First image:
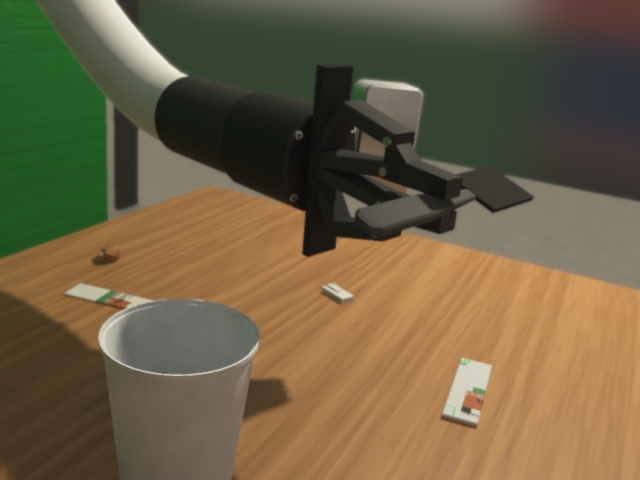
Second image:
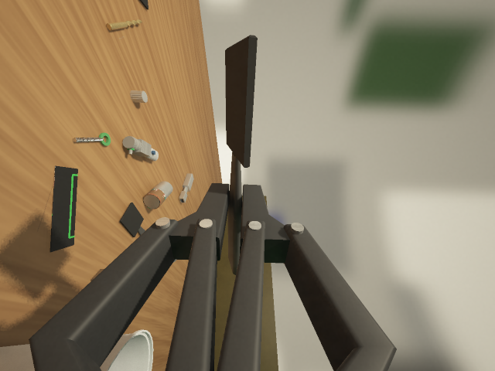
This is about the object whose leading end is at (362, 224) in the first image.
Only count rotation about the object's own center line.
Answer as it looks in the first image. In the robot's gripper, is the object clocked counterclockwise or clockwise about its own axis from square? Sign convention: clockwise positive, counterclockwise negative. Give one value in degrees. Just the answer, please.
19

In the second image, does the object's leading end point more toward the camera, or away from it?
away

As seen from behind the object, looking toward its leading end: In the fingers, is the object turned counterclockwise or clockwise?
counterclockwise

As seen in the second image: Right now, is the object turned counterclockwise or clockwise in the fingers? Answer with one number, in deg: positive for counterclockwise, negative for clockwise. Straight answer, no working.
19

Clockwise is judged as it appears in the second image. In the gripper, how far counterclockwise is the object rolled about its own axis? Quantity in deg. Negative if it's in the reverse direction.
19
